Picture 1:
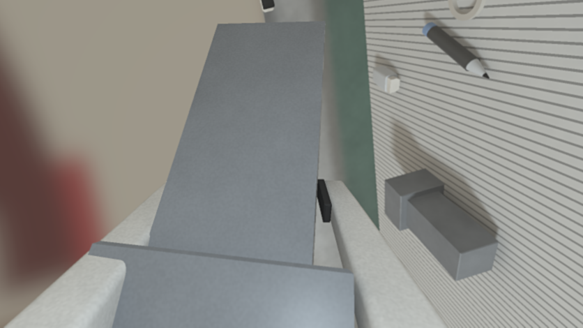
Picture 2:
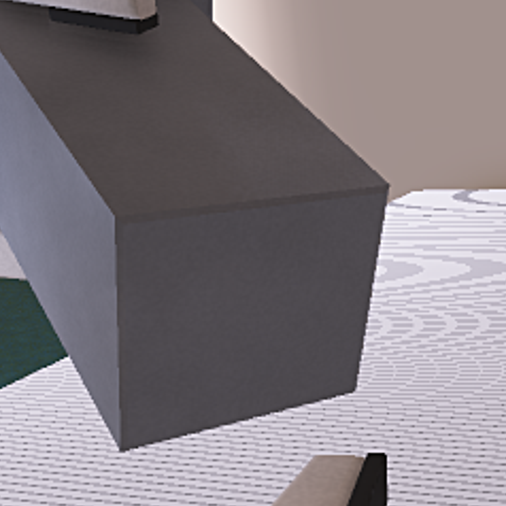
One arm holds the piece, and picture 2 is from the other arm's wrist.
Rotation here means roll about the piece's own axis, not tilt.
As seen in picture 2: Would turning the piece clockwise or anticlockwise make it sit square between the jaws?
anticlockwise
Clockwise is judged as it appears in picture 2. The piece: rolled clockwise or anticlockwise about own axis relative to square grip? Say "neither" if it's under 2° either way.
clockwise
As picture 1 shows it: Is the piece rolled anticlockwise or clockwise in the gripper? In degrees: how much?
anticlockwise, 6°
